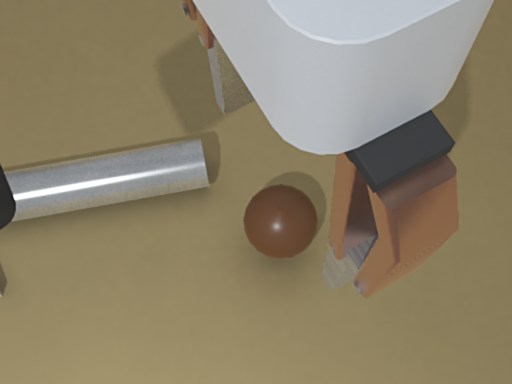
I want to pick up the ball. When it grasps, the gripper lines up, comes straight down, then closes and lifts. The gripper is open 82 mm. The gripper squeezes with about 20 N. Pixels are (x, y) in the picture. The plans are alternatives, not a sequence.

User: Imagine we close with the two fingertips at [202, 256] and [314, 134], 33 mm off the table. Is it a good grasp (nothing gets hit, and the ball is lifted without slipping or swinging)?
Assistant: No

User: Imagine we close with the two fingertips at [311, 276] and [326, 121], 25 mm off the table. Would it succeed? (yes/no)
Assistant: no

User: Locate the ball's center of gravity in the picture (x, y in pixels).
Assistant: [280, 221]

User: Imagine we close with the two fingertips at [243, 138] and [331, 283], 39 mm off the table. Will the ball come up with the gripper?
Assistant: No

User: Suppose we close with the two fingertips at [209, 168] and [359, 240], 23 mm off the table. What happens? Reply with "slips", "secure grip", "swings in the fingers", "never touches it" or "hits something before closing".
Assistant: hits something before closing

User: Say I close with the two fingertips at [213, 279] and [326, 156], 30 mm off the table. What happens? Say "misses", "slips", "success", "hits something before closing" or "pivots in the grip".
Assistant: slips

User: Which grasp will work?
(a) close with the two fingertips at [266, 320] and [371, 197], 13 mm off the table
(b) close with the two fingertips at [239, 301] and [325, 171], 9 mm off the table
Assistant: (b)
